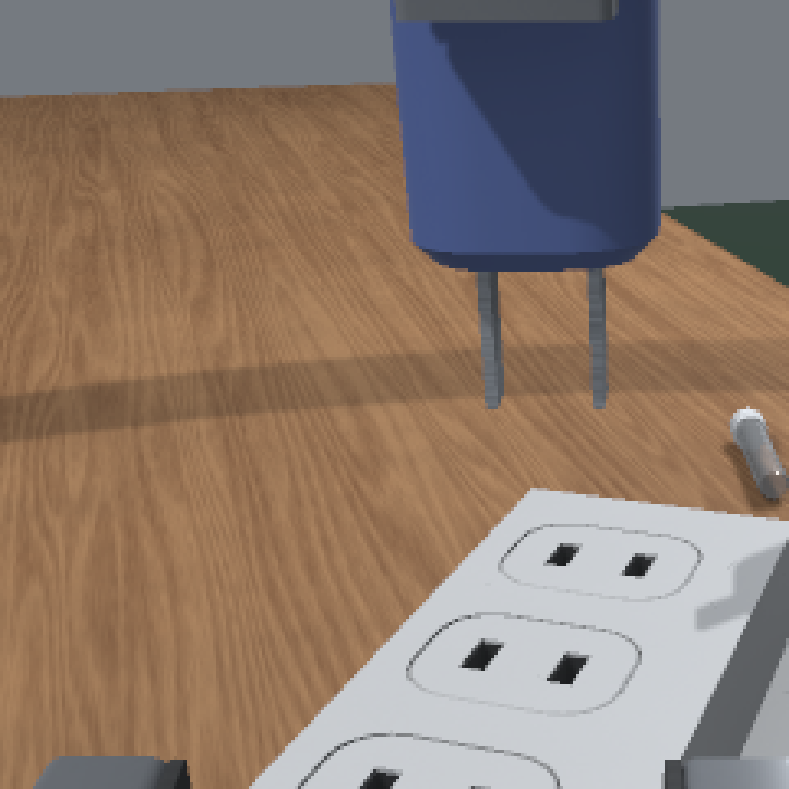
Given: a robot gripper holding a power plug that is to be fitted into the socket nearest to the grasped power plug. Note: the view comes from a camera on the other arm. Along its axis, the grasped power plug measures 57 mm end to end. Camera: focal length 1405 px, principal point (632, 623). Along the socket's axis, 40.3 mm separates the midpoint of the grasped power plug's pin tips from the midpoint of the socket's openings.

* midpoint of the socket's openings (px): (525, 661)
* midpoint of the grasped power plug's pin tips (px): (548, 402)
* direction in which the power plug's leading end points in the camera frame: [0.02, 0.89, 0.46]
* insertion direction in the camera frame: [-0.01, 0.88, 0.47]
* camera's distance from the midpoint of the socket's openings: 19.6 cm
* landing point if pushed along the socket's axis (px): (553, 689)
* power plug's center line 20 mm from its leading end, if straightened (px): (544, 234)
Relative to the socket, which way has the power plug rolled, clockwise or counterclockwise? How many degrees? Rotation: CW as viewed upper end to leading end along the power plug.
14° counterclockwise
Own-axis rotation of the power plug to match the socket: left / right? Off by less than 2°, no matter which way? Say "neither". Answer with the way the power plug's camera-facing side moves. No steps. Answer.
left
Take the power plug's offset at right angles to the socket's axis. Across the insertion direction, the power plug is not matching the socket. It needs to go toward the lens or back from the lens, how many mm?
Back from the lens, 7.8 mm.
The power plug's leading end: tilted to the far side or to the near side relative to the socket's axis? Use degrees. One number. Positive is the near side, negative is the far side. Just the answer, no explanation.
1
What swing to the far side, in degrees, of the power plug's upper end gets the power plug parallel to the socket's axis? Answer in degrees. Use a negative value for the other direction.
-1
